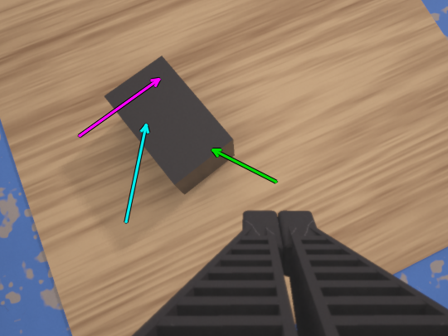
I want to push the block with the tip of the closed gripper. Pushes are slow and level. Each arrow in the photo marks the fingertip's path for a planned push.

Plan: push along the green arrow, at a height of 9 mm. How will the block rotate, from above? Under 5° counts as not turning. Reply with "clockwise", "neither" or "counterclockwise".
neither
